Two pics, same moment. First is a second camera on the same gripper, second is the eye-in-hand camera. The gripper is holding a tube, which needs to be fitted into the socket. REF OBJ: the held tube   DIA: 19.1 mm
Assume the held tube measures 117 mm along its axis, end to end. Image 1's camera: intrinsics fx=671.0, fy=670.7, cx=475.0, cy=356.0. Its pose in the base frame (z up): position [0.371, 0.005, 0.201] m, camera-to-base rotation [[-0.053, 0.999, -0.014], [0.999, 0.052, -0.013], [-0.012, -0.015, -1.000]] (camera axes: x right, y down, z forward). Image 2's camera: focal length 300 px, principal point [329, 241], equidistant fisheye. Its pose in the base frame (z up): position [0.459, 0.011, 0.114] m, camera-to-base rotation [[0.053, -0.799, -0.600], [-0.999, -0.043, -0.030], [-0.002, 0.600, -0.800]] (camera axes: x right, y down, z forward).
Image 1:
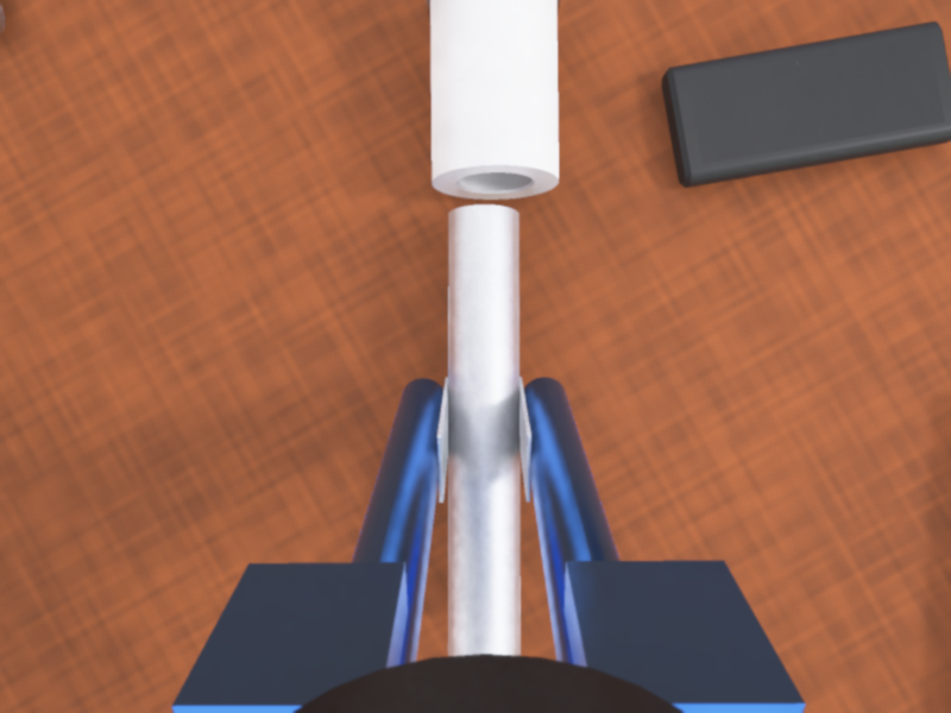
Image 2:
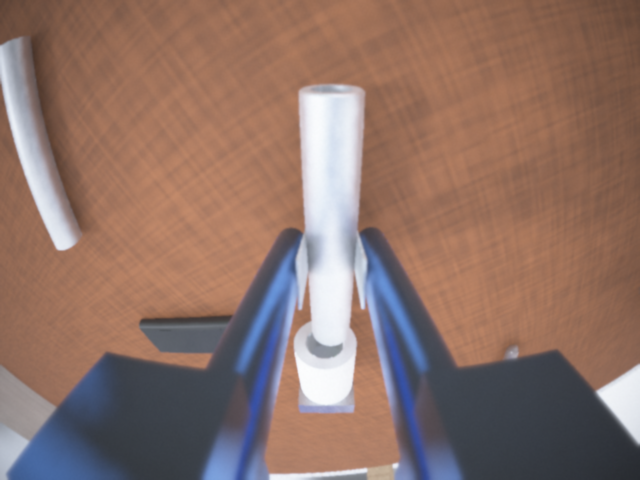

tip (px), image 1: [483, 214]
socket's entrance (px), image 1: [495, 183]
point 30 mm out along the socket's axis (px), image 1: [496, 295]
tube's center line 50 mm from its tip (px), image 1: [483, 399]
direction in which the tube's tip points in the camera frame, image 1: [0.00, -1.00, 0.05]
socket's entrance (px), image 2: [325, 342]
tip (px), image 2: [330, 330]
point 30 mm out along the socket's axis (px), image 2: [323, 307]
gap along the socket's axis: 7.7 mm
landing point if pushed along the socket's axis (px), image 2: [330, 338]
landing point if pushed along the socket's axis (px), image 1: [483, 186]
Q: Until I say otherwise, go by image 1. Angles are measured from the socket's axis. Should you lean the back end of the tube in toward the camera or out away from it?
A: away
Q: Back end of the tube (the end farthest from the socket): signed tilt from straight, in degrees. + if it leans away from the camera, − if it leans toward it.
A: -2°
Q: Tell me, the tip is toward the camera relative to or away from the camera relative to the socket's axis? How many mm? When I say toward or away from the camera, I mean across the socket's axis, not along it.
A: away, 2.6 mm
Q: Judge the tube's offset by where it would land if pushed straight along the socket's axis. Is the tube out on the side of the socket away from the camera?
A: Yes
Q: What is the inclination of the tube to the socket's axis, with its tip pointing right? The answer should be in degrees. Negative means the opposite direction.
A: 0
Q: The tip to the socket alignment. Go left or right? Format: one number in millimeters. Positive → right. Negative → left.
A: 3.2
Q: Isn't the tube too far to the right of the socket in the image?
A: No
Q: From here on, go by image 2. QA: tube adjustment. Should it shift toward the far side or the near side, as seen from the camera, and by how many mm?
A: Near side, 2.6 mm
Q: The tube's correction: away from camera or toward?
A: Toward the camera.
